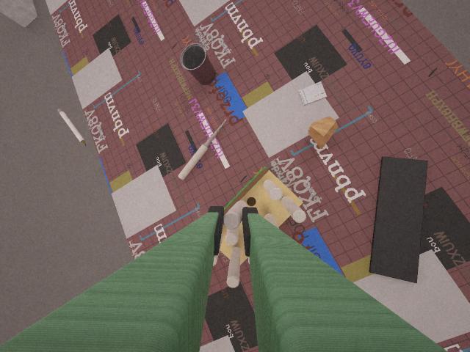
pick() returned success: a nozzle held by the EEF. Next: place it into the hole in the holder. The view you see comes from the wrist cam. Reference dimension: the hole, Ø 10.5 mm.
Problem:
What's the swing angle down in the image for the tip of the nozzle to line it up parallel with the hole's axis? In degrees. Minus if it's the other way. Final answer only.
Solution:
-5.3

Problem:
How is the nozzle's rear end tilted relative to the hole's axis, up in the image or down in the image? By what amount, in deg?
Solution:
5.3° up

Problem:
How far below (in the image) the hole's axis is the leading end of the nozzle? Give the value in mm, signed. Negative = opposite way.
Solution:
-1.8

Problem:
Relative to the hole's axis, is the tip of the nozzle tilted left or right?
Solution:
Right

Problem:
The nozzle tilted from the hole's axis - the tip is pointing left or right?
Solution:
Right

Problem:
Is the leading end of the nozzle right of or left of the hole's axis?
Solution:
Left

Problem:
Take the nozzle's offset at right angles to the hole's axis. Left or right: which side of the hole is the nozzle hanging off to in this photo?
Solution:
left
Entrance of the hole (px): (251, 201)
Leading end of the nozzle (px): (245, 200)
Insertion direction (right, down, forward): [0.05, -0.09, 0.99]

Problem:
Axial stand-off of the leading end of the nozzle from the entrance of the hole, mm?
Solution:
Can't tell exactly when looking along the axis: roughly 0 to 19 mm. A look from the side would settle it.
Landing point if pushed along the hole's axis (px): (245, 200)
